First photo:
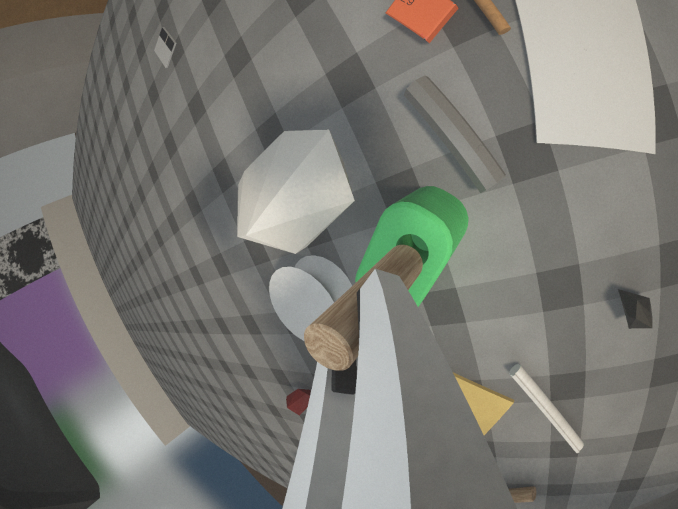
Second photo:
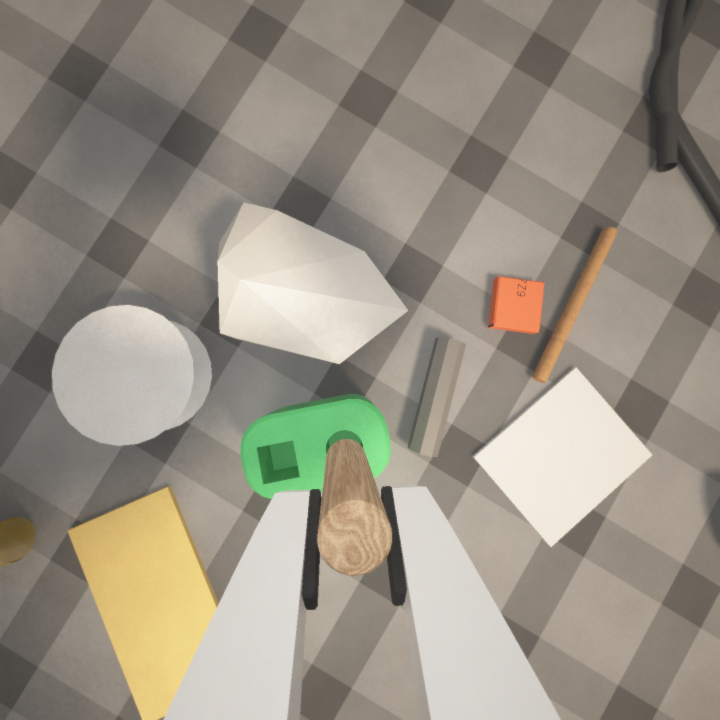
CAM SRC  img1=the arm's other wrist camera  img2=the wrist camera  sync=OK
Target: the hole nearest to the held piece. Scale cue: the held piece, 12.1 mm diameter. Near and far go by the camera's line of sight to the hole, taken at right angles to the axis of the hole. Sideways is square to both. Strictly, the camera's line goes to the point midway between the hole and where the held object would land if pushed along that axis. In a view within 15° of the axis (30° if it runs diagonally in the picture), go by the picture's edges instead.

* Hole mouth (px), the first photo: [411, 251]
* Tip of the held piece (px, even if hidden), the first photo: [405, 261]
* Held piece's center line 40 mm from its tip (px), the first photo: [341, 333]
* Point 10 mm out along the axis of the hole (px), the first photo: [400, 262]
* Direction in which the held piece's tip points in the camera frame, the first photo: [0.53, -0.38, 0.76]
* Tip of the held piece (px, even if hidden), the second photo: [346, 458]
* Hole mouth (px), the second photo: [344, 449]
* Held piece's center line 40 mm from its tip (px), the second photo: [353, 521]
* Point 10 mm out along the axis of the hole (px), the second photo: [344, 456]
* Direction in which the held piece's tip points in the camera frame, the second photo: [-0.05, 0.02, 1.00]
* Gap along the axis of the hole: 8.7 mm
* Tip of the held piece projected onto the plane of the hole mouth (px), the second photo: [346, 451]
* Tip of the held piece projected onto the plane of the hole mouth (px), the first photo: [414, 251]
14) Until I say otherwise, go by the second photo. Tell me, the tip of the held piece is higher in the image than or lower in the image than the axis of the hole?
Lower
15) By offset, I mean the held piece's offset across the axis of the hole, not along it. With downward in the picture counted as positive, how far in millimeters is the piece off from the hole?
+1.0 mm
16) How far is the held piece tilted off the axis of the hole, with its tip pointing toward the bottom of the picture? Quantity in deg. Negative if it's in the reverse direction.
-1.3
